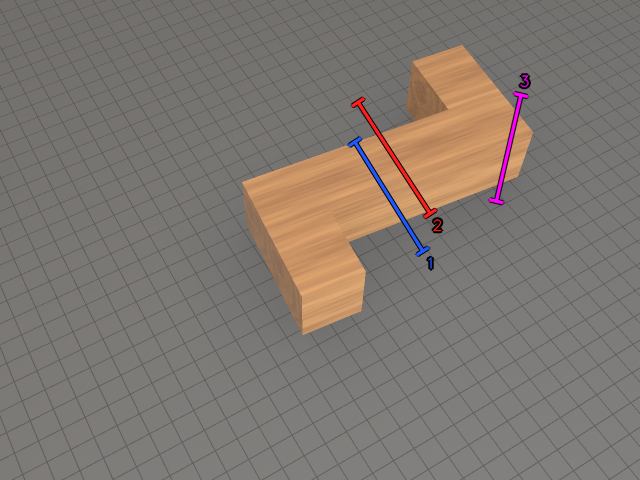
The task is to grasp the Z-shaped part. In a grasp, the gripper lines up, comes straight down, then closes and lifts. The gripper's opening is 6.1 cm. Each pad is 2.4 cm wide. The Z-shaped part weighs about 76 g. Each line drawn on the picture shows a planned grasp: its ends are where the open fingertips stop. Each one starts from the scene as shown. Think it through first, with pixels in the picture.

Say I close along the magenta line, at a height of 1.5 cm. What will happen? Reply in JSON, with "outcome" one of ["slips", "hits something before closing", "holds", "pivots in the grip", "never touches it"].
Open fingertips: (496, 201) and (521, 95)
Way in: clear.
The fingers overlap it by 1.3 cm from their tips.
They meet a corner or a slope.
That's too steep for friction to hold.
Answer: {"outcome": "slips"}

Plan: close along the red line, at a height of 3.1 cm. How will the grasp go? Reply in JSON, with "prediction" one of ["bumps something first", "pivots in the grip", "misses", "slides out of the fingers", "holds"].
Open fingertips: (358, 102) and (430, 213)
Way in: clear.
Between the pads: nothing. They close 0.3 cm short of it.
Answer: {"prediction": "misses"}
